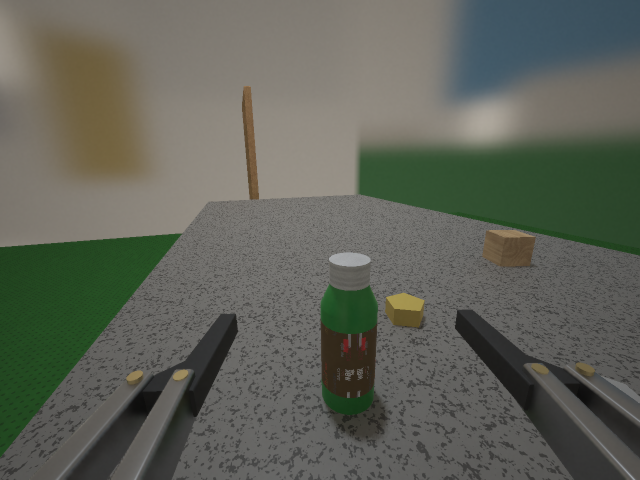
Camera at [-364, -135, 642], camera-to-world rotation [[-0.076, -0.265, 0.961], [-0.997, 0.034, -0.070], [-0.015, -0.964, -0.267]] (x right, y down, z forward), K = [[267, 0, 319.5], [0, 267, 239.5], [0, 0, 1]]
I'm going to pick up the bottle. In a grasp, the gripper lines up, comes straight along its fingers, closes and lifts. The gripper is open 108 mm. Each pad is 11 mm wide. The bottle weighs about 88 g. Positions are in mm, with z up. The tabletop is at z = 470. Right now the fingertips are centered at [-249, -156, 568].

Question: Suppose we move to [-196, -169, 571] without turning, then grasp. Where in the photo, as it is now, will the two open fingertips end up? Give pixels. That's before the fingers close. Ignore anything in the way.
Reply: [273, 274] and [430, 272]

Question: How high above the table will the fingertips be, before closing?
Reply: 101 mm

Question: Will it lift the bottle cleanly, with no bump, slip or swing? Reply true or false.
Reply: true
